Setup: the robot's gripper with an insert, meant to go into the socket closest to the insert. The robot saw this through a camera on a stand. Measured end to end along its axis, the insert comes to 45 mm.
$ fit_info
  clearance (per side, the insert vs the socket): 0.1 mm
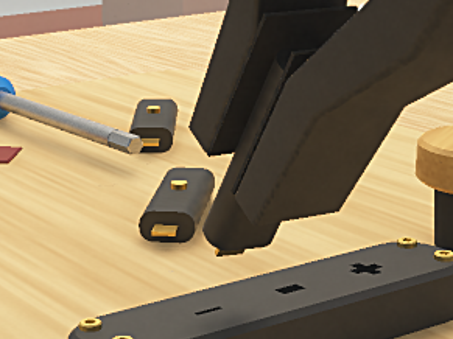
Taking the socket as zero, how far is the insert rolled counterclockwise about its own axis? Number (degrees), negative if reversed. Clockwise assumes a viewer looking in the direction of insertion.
-10
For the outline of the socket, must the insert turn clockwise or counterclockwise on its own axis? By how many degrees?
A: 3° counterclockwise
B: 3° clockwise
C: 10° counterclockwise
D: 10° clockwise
C
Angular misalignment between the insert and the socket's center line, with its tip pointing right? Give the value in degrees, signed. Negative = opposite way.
-17
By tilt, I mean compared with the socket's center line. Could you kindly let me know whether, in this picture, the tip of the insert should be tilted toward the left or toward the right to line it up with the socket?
The tip should be tilted toward the right.
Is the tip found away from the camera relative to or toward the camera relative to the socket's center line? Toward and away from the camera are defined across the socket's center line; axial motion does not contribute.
Away
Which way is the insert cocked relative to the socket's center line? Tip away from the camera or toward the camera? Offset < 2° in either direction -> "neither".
Away
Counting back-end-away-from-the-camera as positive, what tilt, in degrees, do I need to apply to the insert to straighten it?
26 degrees
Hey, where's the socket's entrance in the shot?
[208, 310]
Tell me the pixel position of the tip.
[228, 253]
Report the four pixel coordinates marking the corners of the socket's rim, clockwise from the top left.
[193, 313], [219, 306], [223, 308], [197, 315]
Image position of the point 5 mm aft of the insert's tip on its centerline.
[237, 234]
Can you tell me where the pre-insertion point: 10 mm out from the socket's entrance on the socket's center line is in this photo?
[208, 259]
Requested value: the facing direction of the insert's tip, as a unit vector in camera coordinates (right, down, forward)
[-0.23, 0.65, 0.72]
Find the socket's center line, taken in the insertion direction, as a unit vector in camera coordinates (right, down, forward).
[0.03, 0.94, 0.35]
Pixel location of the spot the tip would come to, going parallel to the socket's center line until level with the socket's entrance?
[228, 305]
